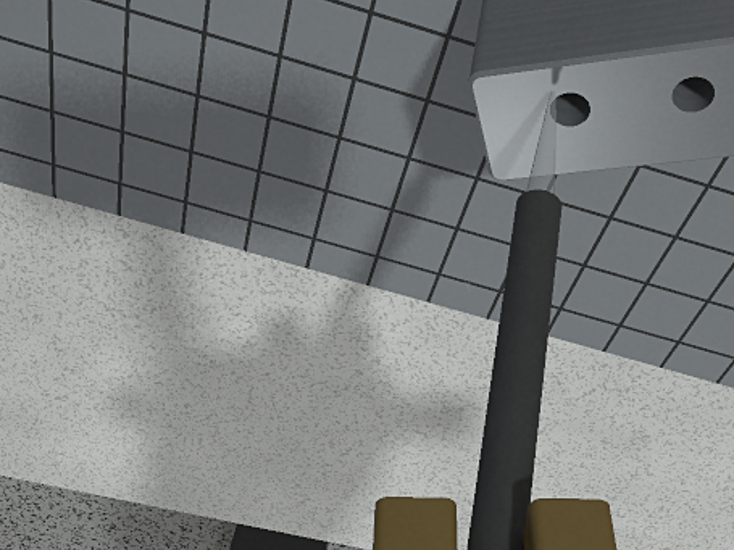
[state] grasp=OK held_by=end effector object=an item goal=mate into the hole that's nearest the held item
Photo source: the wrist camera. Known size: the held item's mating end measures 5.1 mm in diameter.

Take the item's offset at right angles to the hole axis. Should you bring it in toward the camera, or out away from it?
Out away from it
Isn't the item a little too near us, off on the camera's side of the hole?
Yes
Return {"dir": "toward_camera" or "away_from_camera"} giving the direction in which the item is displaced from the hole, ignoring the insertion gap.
{"dir": "toward_camera"}
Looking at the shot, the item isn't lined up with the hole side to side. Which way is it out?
Left
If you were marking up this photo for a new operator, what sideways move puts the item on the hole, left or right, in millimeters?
Right, 3.2 mm
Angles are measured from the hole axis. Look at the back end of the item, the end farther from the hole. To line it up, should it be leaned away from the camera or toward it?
Toward it
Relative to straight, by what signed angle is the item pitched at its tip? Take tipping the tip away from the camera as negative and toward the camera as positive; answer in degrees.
+8°
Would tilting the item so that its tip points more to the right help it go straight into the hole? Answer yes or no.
no
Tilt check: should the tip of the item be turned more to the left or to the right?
left
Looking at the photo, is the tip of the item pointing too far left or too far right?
It's pointing too far right.
